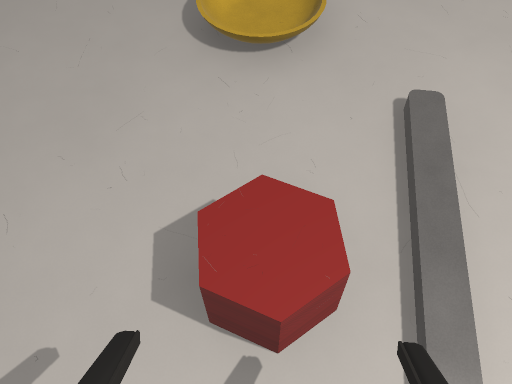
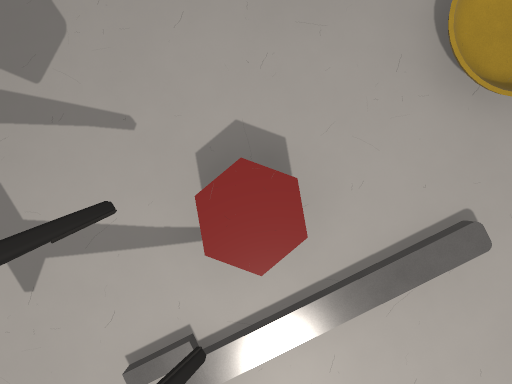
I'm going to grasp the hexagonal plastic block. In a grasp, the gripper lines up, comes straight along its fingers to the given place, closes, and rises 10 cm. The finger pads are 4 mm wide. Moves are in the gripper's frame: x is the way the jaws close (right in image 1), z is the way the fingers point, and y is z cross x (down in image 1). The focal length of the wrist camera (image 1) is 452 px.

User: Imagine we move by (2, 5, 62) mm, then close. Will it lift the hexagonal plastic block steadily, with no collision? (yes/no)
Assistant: yes

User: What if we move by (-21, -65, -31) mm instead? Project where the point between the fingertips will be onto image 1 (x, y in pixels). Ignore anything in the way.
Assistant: (146, 98)

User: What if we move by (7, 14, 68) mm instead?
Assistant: (286, 279)
